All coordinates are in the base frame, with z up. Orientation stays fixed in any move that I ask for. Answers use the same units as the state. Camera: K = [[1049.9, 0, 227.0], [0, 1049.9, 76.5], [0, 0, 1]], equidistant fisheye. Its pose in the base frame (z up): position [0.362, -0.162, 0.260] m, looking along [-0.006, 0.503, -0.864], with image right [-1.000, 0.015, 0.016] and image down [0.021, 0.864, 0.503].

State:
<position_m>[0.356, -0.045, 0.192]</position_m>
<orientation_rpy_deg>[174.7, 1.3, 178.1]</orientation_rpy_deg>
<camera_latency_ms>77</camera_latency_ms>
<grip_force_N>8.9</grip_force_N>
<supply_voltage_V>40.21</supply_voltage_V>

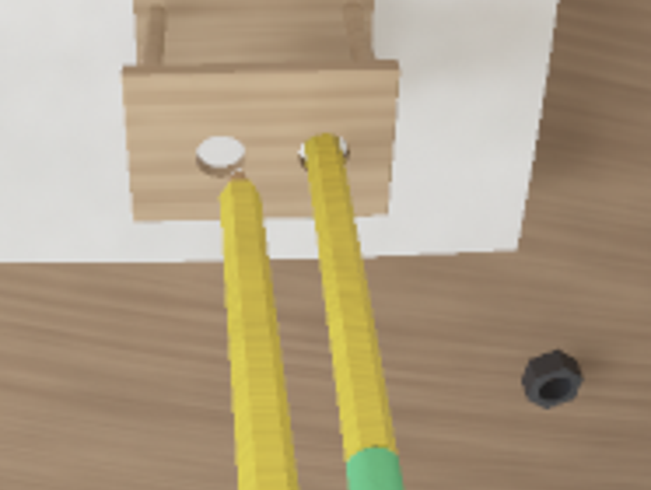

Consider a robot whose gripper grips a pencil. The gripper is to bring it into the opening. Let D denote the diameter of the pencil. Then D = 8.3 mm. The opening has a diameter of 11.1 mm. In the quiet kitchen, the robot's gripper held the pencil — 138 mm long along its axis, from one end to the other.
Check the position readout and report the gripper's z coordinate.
0.192
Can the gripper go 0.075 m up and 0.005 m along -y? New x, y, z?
[0.356, -0.050, 0.267]
